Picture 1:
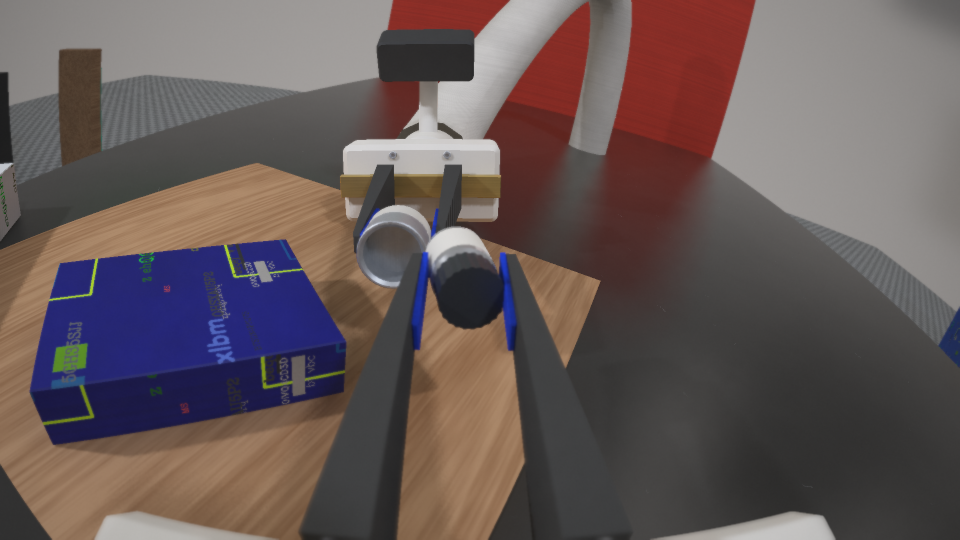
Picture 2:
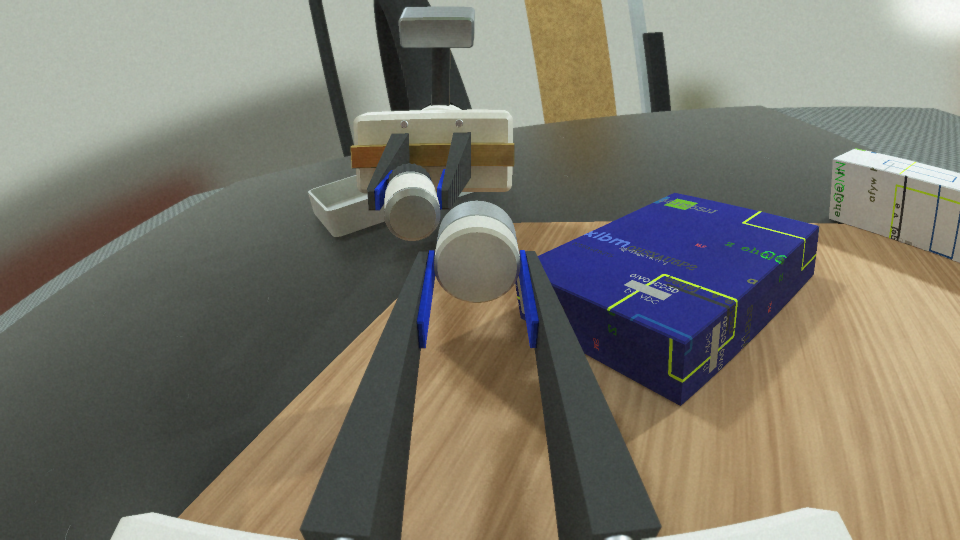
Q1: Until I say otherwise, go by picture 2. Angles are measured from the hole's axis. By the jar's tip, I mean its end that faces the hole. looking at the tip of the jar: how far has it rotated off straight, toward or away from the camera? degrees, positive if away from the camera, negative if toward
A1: -2°
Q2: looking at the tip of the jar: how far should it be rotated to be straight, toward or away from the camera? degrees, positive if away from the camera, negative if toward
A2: +2°
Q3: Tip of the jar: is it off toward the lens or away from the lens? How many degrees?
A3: Toward the lens, 2°
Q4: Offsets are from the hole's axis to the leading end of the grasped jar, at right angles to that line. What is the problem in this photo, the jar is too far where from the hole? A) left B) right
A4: A
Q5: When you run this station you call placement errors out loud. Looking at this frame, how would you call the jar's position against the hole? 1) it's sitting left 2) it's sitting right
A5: 1
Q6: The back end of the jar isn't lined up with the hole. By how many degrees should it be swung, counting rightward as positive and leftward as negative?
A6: +9°
